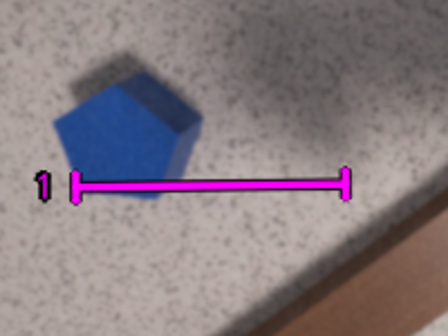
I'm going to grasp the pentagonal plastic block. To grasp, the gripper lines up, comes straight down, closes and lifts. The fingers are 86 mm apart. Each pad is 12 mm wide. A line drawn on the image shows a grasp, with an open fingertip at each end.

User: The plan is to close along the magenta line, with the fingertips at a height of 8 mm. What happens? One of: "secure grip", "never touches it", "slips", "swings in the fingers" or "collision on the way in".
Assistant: slips
